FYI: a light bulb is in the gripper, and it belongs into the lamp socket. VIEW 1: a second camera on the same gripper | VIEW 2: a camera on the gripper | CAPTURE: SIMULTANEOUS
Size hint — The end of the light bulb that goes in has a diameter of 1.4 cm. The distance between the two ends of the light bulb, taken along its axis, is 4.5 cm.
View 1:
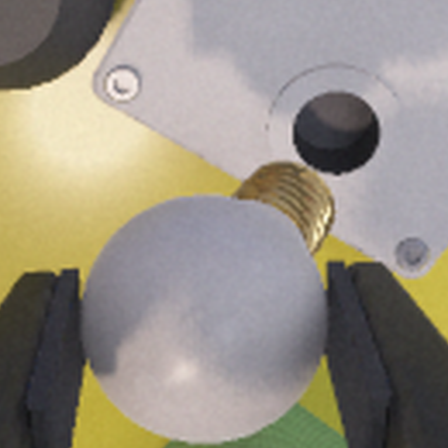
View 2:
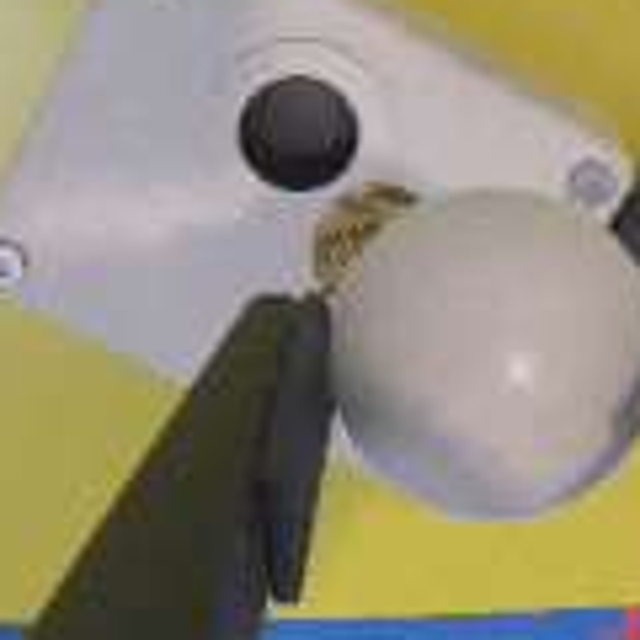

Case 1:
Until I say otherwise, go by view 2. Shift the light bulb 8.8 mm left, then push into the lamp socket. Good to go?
Not yet. Swing the light bulb's back end 19 degrees left and 6 degrees away from the camera, pivoting on its leading end. Then make that move, and slide it straight in.
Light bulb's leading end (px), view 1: [289, 203]
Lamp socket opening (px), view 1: [336, 133]
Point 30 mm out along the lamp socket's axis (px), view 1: [350, 198]
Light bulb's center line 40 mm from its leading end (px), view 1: [171, 363]
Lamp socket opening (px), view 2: [298, 134]
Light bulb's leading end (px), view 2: [371, 244]
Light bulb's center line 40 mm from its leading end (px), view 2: [541, 394]
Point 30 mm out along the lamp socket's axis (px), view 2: [287, 226]
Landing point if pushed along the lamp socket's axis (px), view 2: [369, 137]
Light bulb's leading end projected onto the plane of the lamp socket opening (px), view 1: [286, 129]
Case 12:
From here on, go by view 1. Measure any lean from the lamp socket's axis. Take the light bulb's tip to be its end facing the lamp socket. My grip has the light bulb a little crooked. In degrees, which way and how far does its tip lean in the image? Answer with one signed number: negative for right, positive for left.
-20°
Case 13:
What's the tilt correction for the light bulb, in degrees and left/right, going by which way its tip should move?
20° left
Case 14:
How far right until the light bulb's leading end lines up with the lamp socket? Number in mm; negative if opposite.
8.6
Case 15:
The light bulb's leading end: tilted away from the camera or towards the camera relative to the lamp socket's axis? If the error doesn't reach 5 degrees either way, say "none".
none
